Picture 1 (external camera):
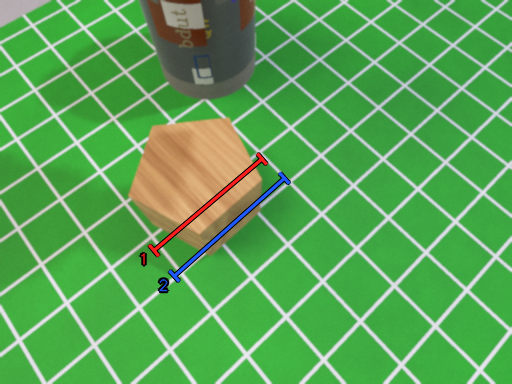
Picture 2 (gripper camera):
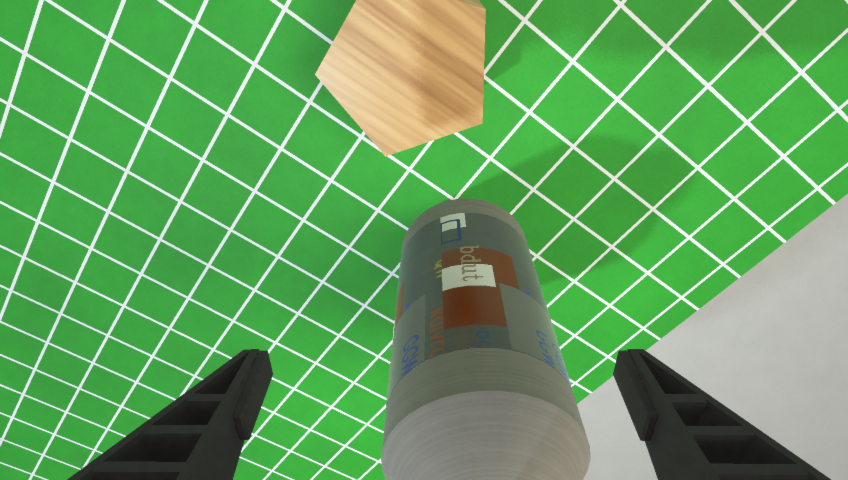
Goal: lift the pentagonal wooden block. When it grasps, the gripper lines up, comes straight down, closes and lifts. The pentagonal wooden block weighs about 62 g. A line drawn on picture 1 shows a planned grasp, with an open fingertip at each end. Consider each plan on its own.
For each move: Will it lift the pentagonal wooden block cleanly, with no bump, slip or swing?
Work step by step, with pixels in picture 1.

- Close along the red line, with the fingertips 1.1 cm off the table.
Open fingertips: (153, 250) and (261, 159)
Way in: clear.
The fingers overlap it by 3.2 cm from their tips.
Width at the pads: 5.1 cm
Once gripped, the pads press on it about 20° from head-on.
Weight: about 62 g
Center of mass: (200, 186), 0.6 cm horizontally from the middle of where it's gripped
The pads can hold that.
Answer: Yes

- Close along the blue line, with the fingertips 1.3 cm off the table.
Open fingertips: (174, 276) and (284, 178)
Way in: clear.
The fingers overlap it by 2.9 cm from their tips.
Width at the pads: 3.9 cm
Once gripped, the pads press on it about 20° from head-on.
Weight: about 62 g
Center of mass: (200, 186), 2.5 cm horizontally from the middle of where it's gripped
The pads can hold that.
Answer: Yes
